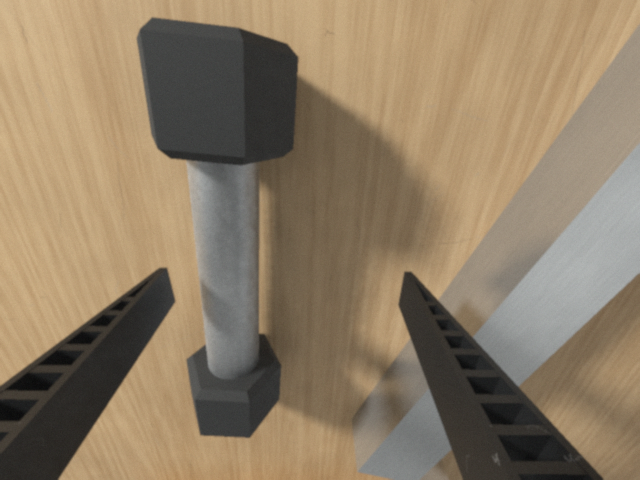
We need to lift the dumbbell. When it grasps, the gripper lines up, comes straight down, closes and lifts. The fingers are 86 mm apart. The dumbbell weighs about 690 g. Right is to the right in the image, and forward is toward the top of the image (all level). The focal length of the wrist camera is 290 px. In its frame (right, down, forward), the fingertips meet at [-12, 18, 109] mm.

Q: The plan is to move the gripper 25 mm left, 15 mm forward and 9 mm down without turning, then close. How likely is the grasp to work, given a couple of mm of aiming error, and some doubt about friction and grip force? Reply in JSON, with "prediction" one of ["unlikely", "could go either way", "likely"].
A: {"prediction": "could go either way"}

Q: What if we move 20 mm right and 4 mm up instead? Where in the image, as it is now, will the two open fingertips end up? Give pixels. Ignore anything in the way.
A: [222, 291] and [458, 295]

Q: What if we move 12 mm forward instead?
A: [163, 257] and [405, 261]

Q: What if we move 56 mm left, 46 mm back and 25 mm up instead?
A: [16, 428] and [252, 429]

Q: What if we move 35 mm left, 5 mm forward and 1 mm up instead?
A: [71, 275] and [308, 279]

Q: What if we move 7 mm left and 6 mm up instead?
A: [143, 295] and [385, 299]
